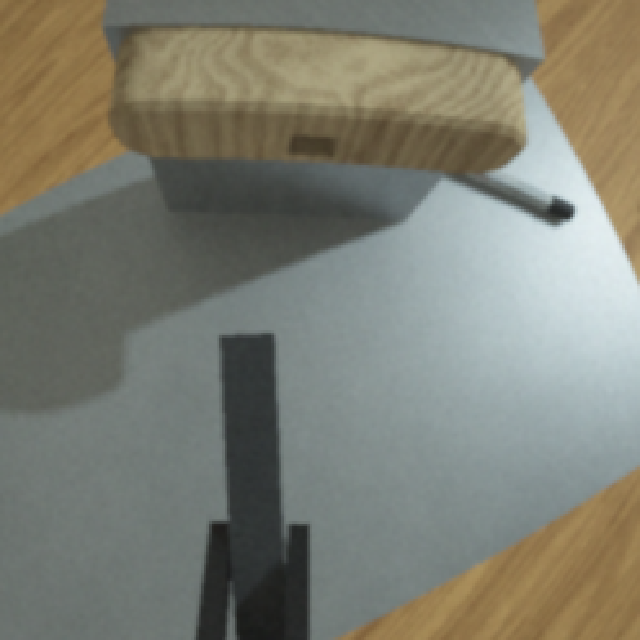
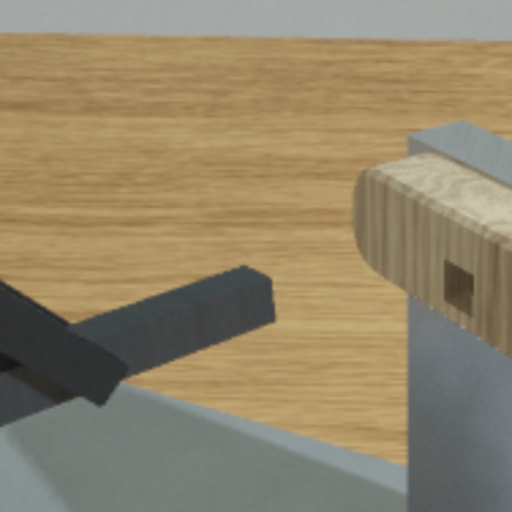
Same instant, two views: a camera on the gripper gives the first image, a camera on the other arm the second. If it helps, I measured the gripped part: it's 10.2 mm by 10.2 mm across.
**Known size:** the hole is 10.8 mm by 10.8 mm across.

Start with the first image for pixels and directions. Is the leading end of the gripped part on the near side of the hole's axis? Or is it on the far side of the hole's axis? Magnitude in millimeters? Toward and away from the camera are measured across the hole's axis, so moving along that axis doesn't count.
near side, 7.8 mm
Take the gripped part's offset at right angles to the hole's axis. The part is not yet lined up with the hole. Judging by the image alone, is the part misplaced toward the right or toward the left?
Toward the left
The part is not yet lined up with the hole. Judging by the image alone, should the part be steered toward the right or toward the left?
Toward the right
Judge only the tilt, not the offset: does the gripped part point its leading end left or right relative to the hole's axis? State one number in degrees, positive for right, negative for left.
-4
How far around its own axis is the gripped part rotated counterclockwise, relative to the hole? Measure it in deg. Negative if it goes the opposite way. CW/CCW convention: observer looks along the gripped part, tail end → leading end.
+5
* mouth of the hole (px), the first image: (313,146)
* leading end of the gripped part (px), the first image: (248,337)
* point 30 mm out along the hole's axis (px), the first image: (311,276)
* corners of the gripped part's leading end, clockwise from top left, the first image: (219,335), (273,332), (275,338), (225,341)
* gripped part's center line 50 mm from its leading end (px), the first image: (260,588)
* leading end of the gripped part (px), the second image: (260,292)
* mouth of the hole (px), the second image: (458,288)
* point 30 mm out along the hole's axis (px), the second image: (350,326)
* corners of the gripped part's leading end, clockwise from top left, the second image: (244,264), (271,277), (276,321), (250,307)
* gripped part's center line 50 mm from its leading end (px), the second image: (43,371)
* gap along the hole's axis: 44.3 mm
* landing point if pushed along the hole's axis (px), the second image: (424,240)
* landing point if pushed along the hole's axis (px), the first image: (255,130)
